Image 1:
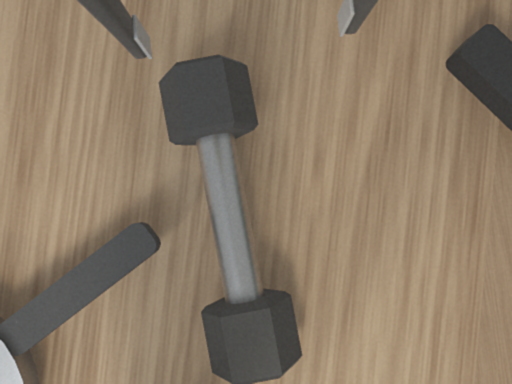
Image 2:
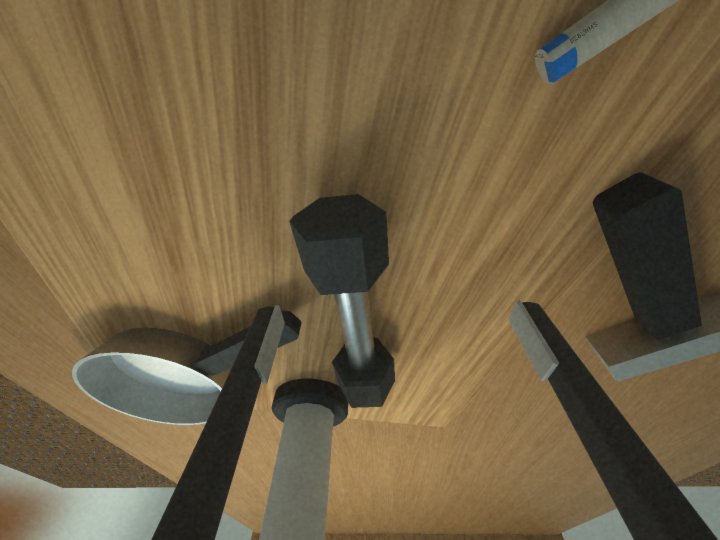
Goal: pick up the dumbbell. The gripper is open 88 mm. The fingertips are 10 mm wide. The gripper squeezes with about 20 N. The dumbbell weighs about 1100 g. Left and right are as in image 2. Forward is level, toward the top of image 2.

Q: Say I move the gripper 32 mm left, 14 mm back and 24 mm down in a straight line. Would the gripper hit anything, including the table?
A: No
